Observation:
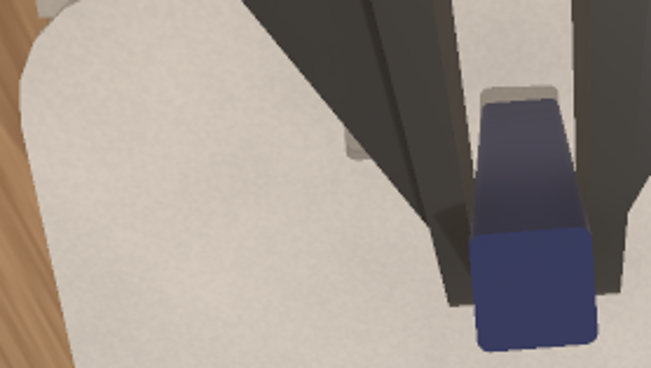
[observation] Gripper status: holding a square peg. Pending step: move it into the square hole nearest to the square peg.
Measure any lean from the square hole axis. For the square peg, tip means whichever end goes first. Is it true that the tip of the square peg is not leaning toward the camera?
Yes
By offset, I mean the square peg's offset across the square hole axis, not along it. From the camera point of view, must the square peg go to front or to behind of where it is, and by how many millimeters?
To behind, 2.8 mm
